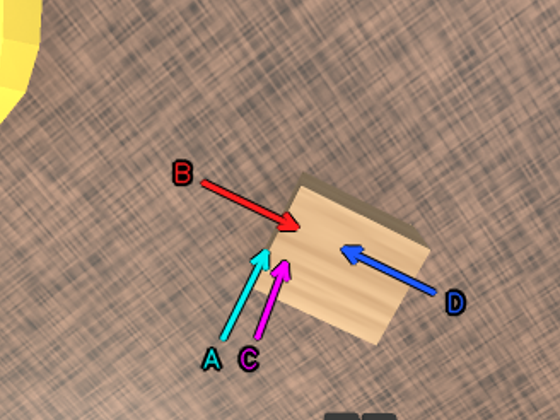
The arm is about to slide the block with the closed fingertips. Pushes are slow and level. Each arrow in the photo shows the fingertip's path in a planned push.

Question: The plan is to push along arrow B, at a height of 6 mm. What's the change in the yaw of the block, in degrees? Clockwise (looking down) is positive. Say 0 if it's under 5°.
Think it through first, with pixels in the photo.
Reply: The push goes from (203, 182) to (295, 227).
In the photo, it goes mostly right.
The center of mass is at (338, 254). Projected to the push's height, it's at (336, 246).
The push's line passes through the center of mass.
Pushing right, through the center of mass, slides it with almost no turn.
Answer: 0
